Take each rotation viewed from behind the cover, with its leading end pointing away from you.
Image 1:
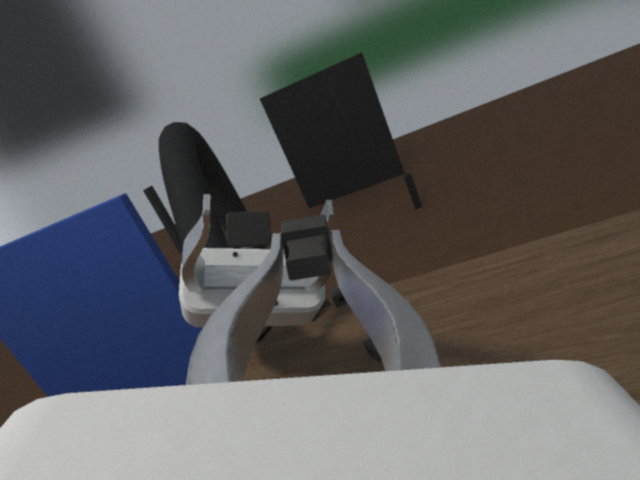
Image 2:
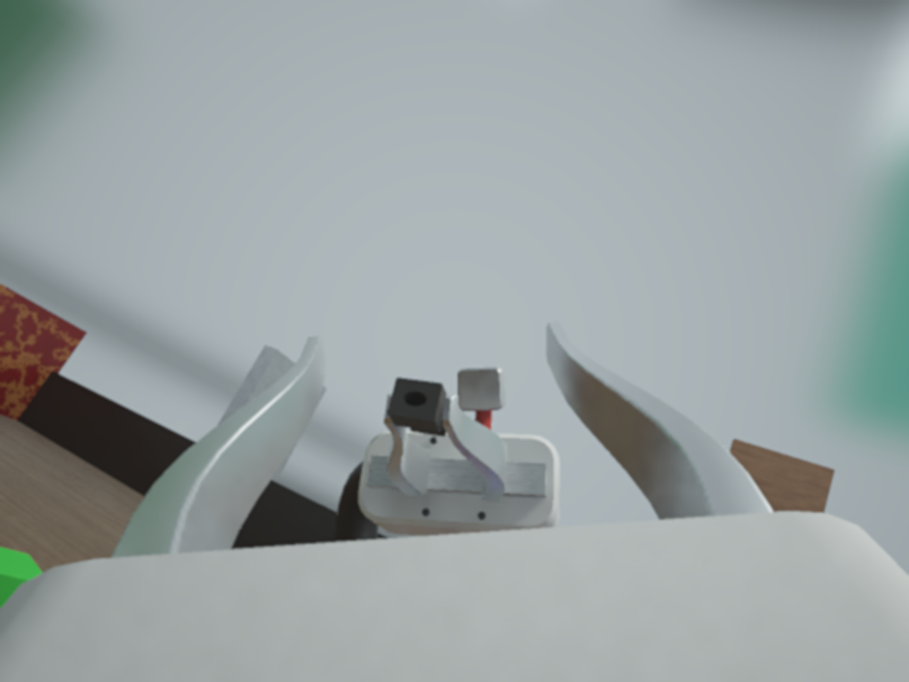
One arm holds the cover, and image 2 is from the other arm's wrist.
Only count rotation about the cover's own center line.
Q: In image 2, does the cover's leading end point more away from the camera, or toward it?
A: toward

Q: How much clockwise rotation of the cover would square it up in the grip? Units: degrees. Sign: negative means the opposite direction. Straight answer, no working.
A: +6

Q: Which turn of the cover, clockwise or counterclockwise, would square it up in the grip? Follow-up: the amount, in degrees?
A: clockwise, 6°
